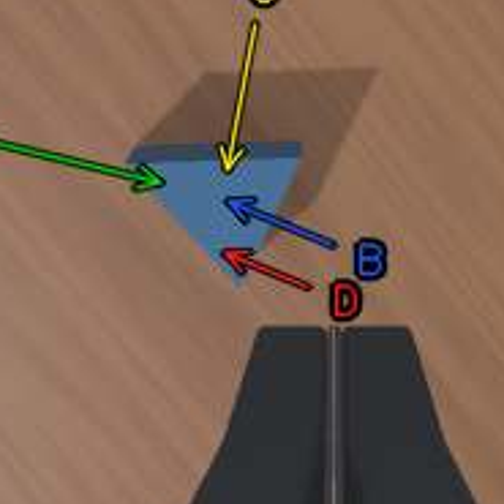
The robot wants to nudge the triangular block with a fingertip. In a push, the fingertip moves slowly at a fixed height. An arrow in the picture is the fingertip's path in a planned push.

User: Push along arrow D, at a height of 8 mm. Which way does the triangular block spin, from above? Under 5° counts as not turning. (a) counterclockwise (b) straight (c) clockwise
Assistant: c

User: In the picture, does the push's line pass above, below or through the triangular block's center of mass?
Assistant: Below it

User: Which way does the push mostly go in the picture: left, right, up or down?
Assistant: left

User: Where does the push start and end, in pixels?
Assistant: From [308, 287] to [226, 253]
